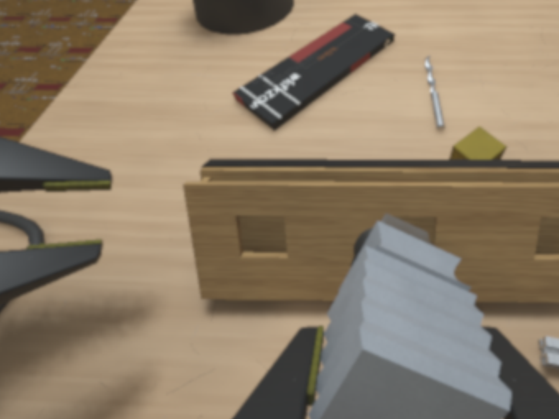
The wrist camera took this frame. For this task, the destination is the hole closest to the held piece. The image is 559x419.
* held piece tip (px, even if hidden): [395, 236]
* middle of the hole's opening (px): [411, 237]
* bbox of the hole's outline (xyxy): [386, 216, 436, 258]
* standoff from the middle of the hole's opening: 8.2 mm
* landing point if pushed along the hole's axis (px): [394, 225]
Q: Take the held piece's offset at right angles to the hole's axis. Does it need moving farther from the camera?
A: Yes.
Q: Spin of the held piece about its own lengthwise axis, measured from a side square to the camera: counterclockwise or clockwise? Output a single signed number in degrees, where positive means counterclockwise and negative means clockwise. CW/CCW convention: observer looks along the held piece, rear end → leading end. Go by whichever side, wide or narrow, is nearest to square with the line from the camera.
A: -30.9
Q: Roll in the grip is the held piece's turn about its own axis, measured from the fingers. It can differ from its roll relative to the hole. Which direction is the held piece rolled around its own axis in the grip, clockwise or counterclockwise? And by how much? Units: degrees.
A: clockwise, 26.2°
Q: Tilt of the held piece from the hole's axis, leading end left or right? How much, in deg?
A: right, 0.8°
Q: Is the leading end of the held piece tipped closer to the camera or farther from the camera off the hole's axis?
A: farther
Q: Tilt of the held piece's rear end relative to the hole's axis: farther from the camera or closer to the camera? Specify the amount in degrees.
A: closer, 1.8°
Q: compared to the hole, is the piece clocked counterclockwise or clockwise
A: clockwise
